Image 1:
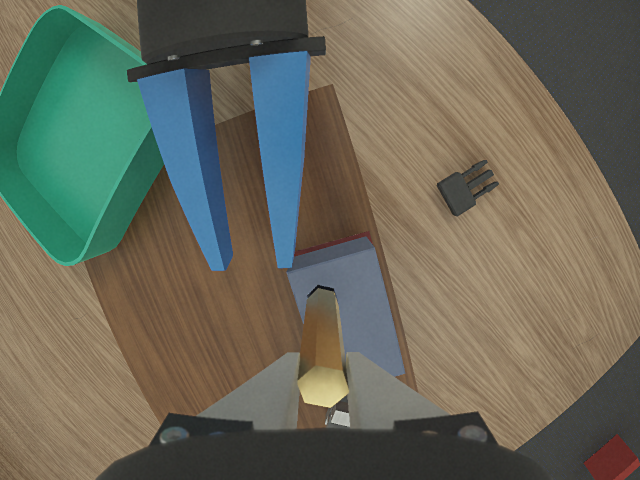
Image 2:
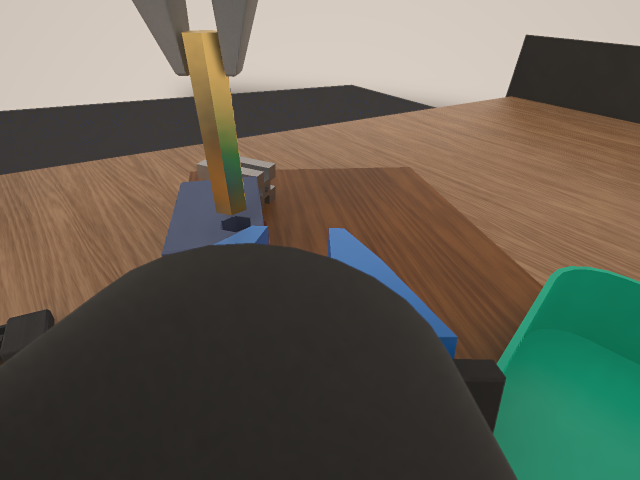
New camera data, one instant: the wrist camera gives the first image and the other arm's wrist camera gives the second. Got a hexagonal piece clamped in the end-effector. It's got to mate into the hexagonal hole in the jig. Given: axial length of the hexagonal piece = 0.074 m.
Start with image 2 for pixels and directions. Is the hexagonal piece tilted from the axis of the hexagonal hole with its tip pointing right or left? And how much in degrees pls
0 degrees
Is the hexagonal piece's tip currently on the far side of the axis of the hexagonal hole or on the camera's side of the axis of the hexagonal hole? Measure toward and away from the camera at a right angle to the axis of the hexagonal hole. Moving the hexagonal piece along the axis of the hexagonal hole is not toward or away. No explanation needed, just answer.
camera's side
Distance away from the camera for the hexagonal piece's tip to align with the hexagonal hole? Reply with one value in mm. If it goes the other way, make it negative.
+1.6
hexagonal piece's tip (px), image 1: (322,303)
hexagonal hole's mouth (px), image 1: (322,299)
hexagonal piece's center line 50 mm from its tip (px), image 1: (323,350)
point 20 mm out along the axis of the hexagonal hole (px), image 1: (322,313)
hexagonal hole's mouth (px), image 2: (235,223)
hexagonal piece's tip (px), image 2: (231,207)
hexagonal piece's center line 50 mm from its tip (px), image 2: (213,98)
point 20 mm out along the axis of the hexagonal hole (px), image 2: (229,187)
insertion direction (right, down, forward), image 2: [0.00, 0.83, 0.56]
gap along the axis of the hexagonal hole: 10.2 mm
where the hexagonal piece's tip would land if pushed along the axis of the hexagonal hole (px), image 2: (234,225)
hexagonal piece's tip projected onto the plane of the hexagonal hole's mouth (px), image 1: (322,296)
